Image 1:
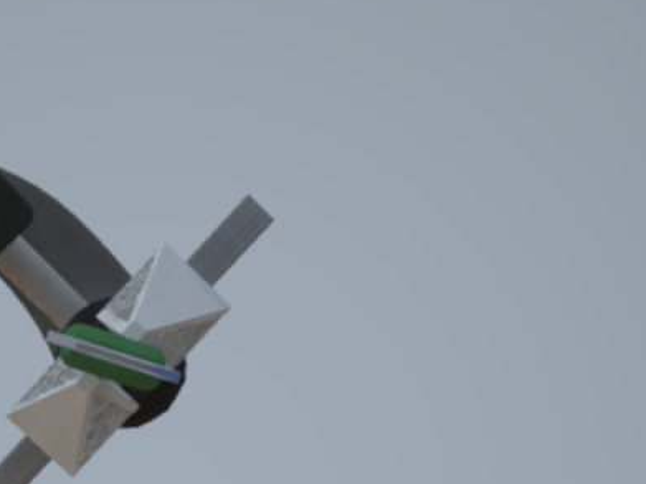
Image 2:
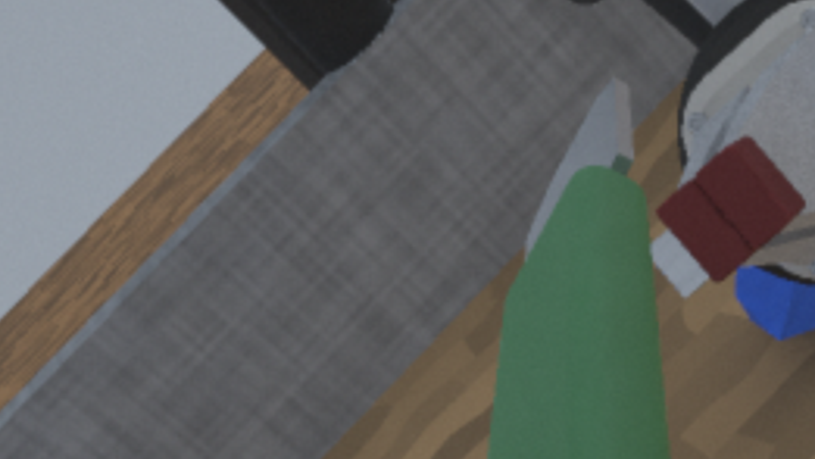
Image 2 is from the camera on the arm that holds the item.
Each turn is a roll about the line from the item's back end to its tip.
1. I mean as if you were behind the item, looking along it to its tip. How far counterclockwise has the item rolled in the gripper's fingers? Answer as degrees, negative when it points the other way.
-26
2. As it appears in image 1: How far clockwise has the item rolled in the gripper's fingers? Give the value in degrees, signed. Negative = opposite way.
-26
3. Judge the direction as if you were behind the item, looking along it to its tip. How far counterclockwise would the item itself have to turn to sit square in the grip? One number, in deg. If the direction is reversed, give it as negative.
26
